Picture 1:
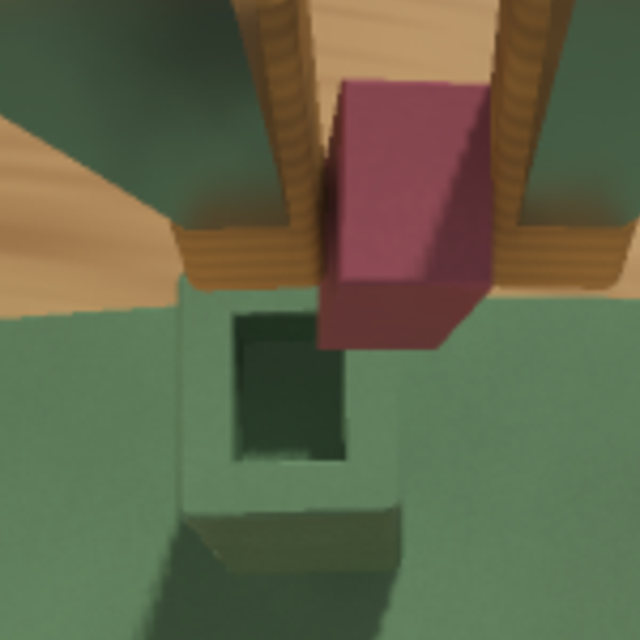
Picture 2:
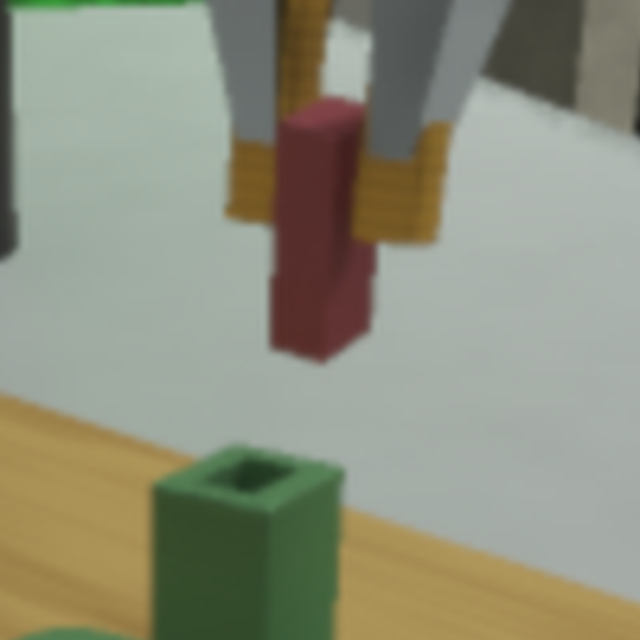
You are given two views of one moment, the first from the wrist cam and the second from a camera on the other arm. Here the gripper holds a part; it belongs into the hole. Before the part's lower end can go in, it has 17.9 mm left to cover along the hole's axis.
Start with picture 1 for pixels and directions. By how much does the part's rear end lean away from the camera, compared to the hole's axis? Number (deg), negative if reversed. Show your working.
Leading end at [377, 269]
20 mm back along its center line: [403, 211]
If it were straight, that would be at [372, 170]
The difference has a component of 44.1 px toward the camera
At about 14.69 px/mm, that's 44.1 / 14.69 = 3.0 mm
Its rear end leans asin(3.0 / 20) = 9° that way, so its leading end points away from the camera
So: -9
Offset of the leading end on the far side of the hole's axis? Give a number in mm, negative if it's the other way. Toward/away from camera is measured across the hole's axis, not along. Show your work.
Picture 1: leading end at [377, 269], hole at [287, 386]
Picture 2: leading end at [319, 341], hole at [248, 474]
Let g be the gap along the axis, d the offset away from picture 1's camera, and s the offset to the right in picture 1
s ≈ 8.4 mm
In picture 1 it looks 6.6 mm out along the axis: 0.26 g + 0.96 d - 0.12 s = 6.6
In picture 2 it looks 17.0 mm out along the axis: 0.95 g + 0.28 d - 0.12 s = 17.0
Solving: g = 18.1 mm, d = 3.0 mm
So: 3.0
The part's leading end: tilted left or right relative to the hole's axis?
left
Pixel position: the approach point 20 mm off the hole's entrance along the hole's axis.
[267, 320]
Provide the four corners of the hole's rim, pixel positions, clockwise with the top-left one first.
[231, 315], [343, 311], [344, 459], [232, 463]
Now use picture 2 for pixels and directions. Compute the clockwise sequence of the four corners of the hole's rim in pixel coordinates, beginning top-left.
[193, 481], [244, 456], [302, 468], [252, 494]
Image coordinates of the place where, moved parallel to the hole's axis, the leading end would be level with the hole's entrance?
[313, 477]
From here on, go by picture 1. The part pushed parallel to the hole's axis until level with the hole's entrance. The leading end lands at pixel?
[380, 334]
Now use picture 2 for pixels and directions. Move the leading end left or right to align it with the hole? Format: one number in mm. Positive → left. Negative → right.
9.0
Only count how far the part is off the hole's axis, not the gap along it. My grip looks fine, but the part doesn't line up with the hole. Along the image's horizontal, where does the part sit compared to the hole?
To the right of it.
